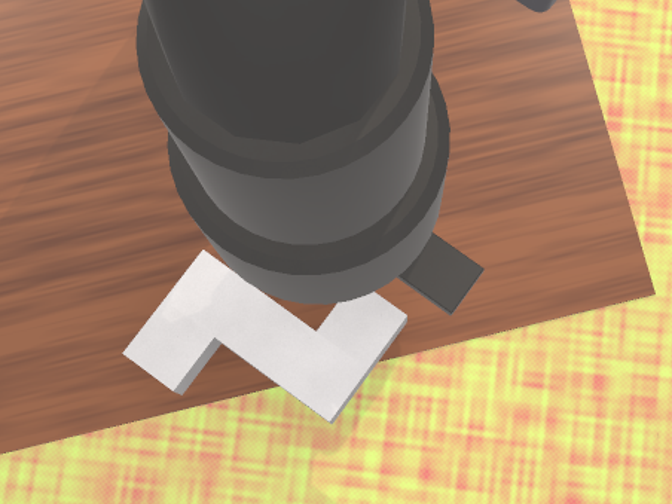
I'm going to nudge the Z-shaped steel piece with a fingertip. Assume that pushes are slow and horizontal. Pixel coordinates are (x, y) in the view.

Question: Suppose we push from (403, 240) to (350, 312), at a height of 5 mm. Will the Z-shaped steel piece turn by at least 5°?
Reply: Yes.
